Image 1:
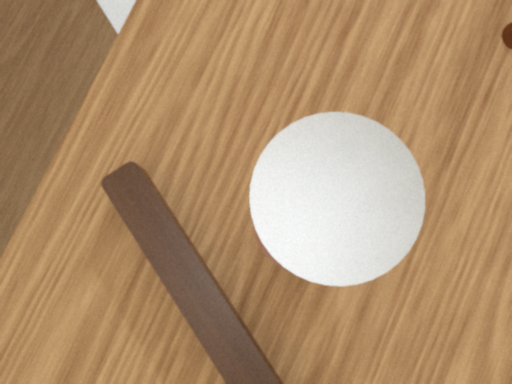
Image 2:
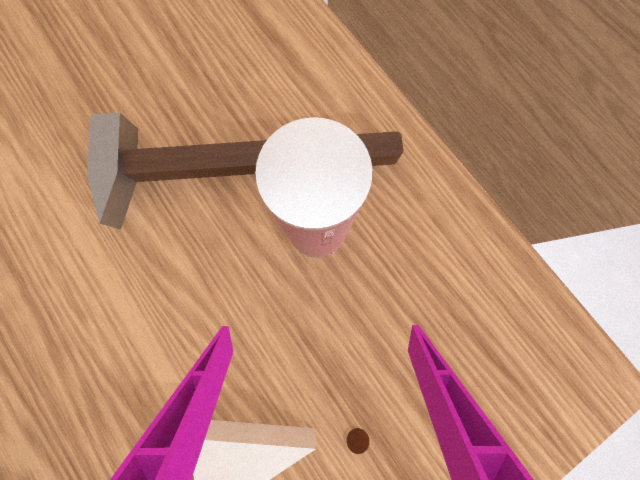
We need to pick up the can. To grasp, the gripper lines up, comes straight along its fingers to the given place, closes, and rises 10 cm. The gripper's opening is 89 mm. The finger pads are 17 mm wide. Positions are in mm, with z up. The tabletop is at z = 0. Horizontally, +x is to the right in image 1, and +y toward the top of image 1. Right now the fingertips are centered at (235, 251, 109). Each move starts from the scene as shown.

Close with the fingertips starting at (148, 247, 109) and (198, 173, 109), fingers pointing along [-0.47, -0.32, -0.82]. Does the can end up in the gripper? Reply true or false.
true

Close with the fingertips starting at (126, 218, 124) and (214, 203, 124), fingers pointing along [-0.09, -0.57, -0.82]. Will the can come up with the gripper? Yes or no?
Yes

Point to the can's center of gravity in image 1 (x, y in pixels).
(311, 215)
